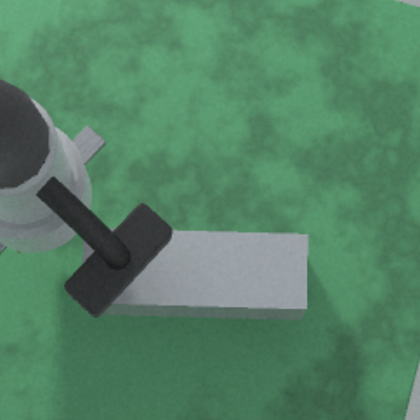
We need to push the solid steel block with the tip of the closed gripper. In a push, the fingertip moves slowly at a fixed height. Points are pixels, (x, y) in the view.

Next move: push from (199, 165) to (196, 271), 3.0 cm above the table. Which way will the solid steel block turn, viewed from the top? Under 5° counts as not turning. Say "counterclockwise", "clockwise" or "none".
none
